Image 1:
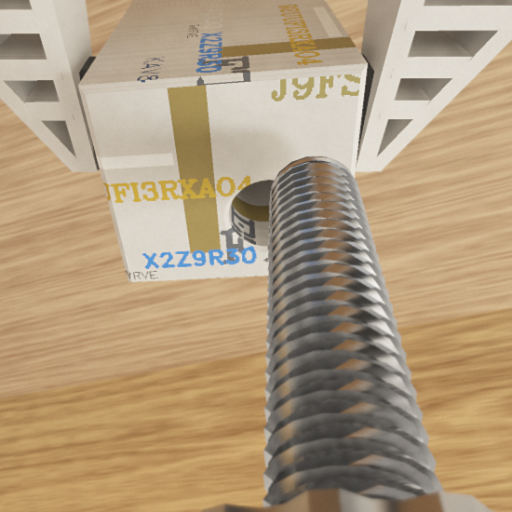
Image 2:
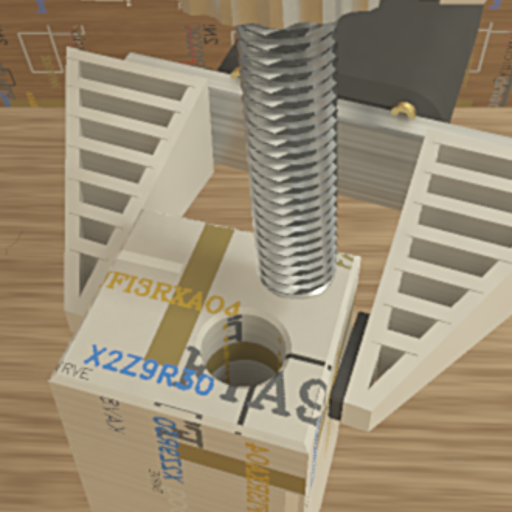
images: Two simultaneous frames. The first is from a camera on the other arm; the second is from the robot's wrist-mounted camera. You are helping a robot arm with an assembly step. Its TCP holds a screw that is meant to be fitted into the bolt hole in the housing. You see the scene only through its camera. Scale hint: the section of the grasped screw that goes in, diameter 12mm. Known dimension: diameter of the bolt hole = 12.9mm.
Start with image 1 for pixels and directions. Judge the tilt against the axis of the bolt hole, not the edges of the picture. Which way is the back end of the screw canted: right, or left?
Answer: It's canted left.
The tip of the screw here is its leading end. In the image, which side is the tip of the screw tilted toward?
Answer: Right
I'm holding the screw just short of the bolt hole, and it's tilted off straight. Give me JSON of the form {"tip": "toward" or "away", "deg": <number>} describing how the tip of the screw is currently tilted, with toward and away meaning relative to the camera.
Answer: {"tip": "away", "deg": 3}
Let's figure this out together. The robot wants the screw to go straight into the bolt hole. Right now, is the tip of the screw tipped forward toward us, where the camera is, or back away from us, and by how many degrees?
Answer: Back away from us, 3 degrees.
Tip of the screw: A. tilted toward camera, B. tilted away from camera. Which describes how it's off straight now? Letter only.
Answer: B
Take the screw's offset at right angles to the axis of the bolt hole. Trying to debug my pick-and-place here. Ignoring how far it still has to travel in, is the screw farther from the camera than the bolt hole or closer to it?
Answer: Closer
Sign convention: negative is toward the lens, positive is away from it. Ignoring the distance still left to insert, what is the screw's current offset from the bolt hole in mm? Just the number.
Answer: -8.3
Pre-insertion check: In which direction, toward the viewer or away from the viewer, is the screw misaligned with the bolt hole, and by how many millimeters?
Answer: Toward the viewer, 8.3 mm
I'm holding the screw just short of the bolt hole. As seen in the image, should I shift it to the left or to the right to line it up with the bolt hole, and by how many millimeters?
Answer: To the left, 7.0 mm
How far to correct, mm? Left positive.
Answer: 7.0 mm
